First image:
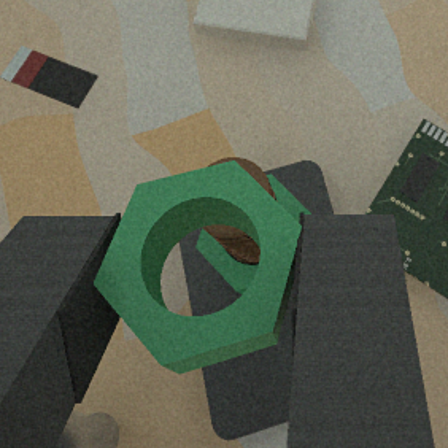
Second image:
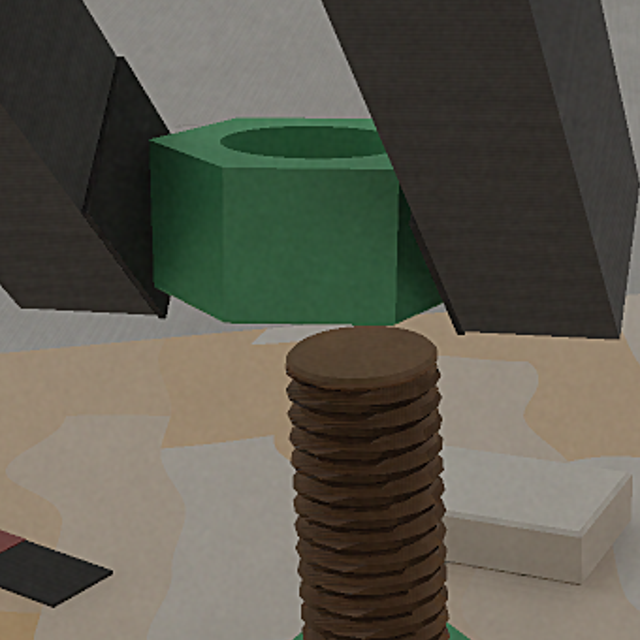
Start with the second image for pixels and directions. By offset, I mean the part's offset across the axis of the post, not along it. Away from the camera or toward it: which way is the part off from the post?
toward
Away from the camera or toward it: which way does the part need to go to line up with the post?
away
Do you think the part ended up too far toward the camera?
Yes
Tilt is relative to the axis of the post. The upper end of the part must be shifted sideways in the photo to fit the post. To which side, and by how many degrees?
Left, 4°
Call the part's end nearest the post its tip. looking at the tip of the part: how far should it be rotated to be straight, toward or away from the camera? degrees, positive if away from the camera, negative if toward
+6°
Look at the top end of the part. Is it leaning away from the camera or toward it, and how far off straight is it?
Away from the camera, 6 degrees
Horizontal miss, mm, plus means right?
-4.5 mm
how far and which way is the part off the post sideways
4.5 mm left
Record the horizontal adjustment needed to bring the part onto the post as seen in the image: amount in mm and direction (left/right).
4.5 mm right
